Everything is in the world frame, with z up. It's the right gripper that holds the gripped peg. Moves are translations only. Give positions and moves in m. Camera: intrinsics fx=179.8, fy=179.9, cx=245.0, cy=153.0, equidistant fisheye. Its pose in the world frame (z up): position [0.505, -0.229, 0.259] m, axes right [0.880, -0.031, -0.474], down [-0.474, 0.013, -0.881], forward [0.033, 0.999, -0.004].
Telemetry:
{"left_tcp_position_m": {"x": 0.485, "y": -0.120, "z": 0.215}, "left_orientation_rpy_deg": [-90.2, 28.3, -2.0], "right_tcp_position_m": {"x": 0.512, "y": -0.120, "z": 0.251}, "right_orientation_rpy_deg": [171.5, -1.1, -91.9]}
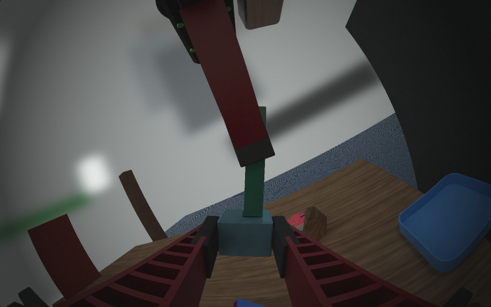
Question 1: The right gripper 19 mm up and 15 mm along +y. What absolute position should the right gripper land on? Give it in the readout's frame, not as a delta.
{"x": 0.512, "y": -0.105, "z": 0.270}
